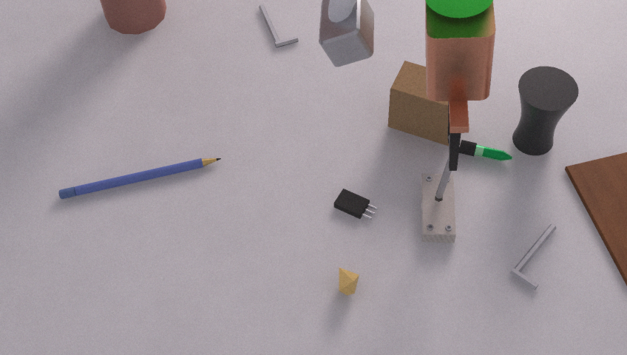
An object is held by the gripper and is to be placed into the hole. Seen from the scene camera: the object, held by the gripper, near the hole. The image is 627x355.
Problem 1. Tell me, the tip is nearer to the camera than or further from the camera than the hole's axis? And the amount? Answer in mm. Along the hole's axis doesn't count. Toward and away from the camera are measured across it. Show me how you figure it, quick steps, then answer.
Tip at [438, 196], hole at [438, 198]
Gap along the axis ≈ 2.0 mm
Pushed straight in, it lands at [438, 197]
Its miss has a component of 0.6 px further from the camera
Scale that way ≈ 1.05 px/mm
Offset = 0.6 / 1.05 = 0.6 mm
Answer: Further, 0.6 mm

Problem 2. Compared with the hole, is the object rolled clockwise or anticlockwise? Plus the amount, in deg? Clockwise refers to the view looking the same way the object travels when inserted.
Unclear from this view: somewhere between 10 degrees clockwise and 29 degrees anticlockwise. I'd look again from closer, or from another side.

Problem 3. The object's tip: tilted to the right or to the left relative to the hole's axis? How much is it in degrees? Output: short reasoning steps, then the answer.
Tip at [438, 196]
30 mm back along its center line: [446, 174]
If it were straight, that would be at [442, 174]
The difference has a component of 4.1 px to the right
At about 1.34 px/mm, that's 4.1 / 1.34 = 3.1 mm
Its tail end leans asin(3.1 / 30) = 6° that way, so its tip points to the left
Answer: Left, 6 degrees

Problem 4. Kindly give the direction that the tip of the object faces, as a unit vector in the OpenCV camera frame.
[-0.07, 0.57, 0.82]

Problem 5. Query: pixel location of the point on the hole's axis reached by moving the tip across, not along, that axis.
[438, 196]
